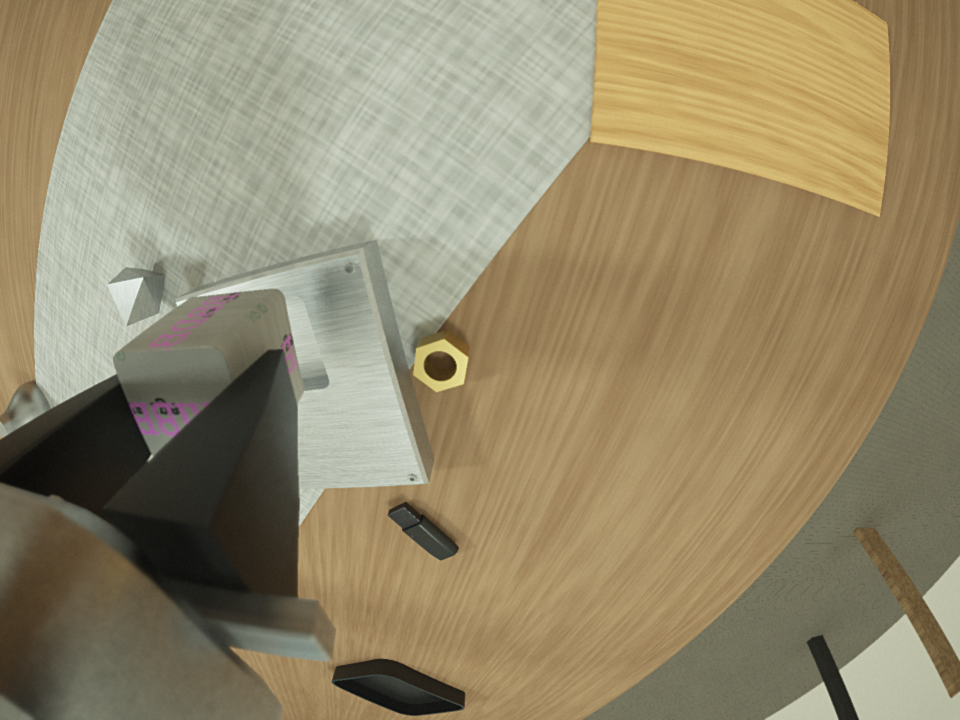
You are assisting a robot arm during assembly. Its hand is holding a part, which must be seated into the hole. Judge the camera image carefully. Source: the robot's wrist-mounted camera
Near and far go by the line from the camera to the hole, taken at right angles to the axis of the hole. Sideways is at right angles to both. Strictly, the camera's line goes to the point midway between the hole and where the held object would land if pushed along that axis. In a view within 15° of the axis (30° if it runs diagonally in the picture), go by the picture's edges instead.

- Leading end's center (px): (243, 347)
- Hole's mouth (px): (275, 349)
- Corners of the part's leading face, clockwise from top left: (184, 297), (283, 287), (306, 396), (213, 397)
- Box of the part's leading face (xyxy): [184, 287, 306, 397]
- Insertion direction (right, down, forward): [0.04, -0.41, 0.91]
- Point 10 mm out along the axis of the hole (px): (263, 361)
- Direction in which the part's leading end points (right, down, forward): [-0.08, -0.45, 0.89]
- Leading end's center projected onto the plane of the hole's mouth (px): (280, 318)
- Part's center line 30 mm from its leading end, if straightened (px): (187, 394)
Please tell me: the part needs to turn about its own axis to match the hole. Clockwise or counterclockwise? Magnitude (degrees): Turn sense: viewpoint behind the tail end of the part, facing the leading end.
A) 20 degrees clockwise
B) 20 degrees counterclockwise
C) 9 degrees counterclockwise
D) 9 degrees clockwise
C
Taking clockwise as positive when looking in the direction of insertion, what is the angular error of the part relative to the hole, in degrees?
9°
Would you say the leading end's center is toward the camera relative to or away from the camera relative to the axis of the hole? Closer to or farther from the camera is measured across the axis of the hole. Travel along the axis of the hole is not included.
Toward
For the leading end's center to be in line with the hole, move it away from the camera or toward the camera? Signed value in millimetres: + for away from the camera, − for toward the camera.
10.7
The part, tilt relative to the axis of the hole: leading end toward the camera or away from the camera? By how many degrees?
Away, 5 degrees
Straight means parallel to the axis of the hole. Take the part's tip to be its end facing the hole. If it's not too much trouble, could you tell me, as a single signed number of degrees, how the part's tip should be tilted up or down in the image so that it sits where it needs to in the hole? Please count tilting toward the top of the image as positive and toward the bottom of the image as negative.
-5°
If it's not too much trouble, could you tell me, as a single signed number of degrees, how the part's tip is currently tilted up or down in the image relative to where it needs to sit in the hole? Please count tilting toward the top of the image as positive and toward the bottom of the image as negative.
+5°
